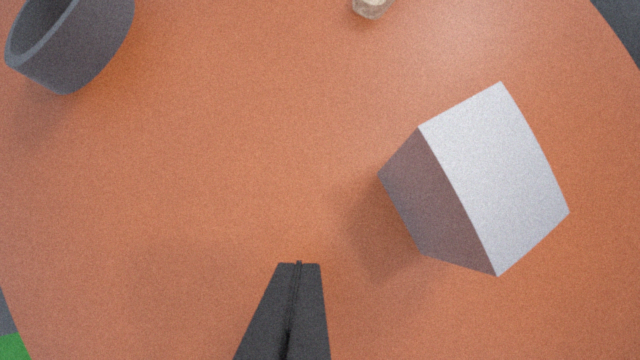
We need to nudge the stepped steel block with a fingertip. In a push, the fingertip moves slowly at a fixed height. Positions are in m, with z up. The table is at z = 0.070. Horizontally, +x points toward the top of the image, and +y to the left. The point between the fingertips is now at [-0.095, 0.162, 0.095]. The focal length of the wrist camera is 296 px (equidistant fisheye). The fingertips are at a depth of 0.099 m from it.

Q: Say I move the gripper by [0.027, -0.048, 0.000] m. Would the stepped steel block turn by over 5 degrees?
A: No.

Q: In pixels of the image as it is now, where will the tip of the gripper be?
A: [433, 200]

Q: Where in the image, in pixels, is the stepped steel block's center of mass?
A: [466, 179]

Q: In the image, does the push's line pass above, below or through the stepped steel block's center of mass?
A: Through it

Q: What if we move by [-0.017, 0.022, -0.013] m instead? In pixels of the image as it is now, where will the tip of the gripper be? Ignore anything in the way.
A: [250, 309]

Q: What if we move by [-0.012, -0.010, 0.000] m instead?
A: [327, 311]

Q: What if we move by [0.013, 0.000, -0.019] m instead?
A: [304, 238]
